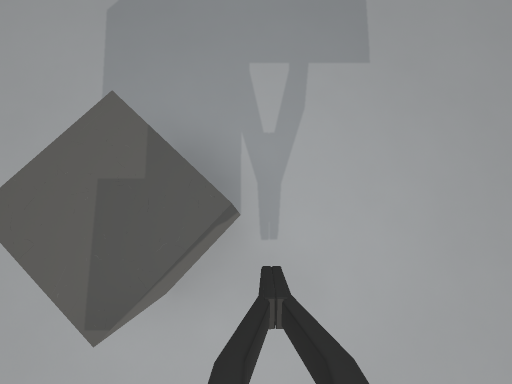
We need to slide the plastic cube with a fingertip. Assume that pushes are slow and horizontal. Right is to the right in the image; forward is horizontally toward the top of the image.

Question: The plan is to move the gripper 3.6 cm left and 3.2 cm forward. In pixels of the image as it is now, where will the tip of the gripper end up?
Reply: (206, 220)

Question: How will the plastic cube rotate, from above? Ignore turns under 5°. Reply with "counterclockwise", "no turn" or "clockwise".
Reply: counterclockwise
